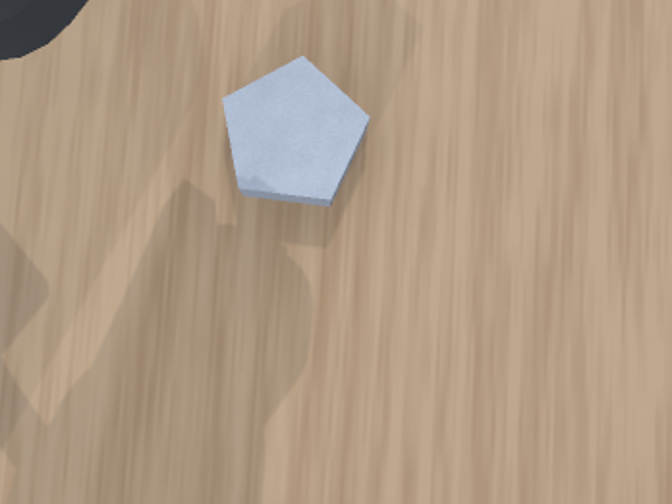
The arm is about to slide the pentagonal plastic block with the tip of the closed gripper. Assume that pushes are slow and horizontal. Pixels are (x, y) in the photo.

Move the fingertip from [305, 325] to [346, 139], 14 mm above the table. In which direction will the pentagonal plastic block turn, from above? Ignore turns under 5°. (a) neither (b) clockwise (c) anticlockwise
c
